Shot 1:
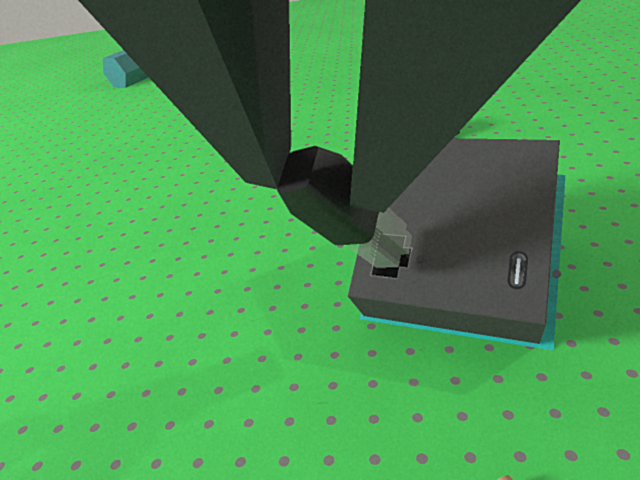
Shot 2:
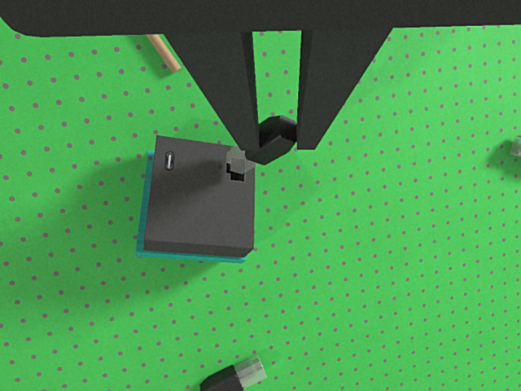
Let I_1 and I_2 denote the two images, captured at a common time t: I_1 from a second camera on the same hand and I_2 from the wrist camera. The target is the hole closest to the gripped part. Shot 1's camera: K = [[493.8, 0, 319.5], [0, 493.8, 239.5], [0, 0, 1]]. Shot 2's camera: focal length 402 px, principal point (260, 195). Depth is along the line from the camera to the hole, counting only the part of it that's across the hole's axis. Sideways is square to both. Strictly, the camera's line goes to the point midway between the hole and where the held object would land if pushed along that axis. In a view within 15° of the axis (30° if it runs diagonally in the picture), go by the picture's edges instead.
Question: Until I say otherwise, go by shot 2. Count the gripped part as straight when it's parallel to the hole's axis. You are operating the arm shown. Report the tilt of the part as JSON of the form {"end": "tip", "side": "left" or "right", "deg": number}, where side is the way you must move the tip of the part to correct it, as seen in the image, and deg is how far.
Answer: {"end": "tip", "side": "right", "deg": 20}

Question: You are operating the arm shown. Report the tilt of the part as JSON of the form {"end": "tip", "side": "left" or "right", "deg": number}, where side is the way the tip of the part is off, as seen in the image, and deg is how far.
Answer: {"end": "tip", "side": "left", "deg": 20}

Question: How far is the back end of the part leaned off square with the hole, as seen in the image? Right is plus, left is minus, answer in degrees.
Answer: 20°

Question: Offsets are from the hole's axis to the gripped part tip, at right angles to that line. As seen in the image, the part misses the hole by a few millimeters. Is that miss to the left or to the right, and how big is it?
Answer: To the left, 2 mm
